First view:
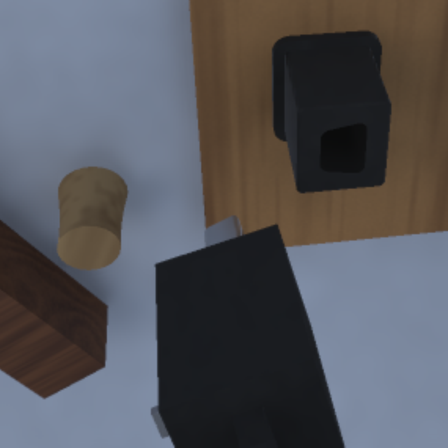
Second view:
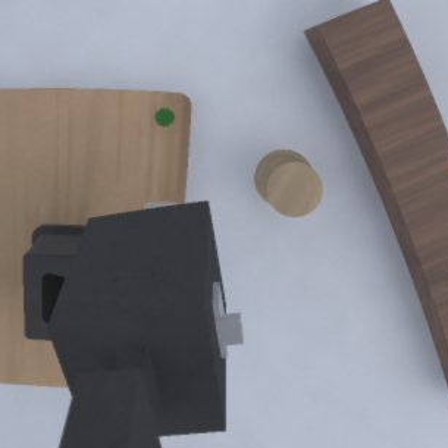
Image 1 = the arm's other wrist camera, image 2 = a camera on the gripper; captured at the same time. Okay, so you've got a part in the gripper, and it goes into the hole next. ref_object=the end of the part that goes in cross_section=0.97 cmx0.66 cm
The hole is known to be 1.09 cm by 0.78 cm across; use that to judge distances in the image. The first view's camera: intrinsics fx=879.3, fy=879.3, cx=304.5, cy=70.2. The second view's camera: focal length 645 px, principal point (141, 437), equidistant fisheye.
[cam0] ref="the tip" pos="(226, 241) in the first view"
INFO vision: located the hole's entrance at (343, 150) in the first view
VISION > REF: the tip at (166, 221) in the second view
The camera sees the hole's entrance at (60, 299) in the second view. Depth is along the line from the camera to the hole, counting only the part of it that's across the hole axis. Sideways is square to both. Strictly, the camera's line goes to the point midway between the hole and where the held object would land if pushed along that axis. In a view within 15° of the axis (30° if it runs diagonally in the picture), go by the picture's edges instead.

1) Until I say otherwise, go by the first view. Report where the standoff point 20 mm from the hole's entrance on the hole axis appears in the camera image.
(367, 236)
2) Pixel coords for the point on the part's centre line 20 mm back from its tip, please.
(238, 311)
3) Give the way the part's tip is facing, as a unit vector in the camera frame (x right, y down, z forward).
[-0.17, -0.36, 0.92]
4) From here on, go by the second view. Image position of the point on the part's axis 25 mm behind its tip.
(155, 290)
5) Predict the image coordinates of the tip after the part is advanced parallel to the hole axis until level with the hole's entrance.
(166, 220)
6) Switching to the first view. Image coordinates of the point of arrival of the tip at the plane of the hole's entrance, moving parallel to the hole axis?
(226, 235)
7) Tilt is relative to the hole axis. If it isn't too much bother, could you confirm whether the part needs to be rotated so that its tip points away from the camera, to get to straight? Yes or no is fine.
No
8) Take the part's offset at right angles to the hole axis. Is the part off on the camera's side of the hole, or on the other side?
the other side
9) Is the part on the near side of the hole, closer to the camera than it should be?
No
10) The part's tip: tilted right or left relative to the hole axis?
Left
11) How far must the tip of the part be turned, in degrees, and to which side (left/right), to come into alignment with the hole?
3.1 degrees, right
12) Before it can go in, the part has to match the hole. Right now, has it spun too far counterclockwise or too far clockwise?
counterclockwise
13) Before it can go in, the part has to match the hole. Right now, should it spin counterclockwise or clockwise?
clockwise
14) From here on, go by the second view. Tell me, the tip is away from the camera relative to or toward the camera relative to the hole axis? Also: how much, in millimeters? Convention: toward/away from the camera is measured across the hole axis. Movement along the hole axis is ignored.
23 mm toward
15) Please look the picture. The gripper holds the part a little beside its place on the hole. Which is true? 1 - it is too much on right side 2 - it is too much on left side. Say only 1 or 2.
1
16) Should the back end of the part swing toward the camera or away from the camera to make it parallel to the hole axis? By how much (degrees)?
13.3 degrees toward
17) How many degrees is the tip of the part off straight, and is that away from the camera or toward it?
13.3°, toward the camera
